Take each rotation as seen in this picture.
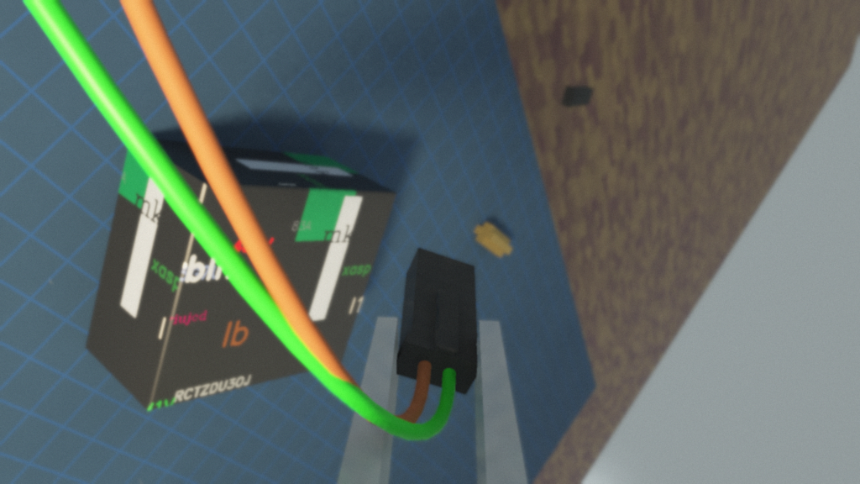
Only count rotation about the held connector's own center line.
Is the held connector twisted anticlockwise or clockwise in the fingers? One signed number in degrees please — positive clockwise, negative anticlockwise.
20
